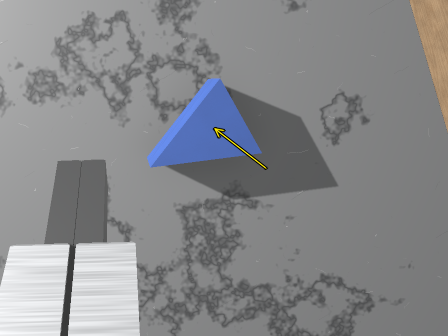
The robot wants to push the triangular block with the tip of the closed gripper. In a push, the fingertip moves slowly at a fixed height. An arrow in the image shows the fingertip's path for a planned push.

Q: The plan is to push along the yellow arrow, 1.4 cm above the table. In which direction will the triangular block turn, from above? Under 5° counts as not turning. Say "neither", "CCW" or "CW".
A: CCW
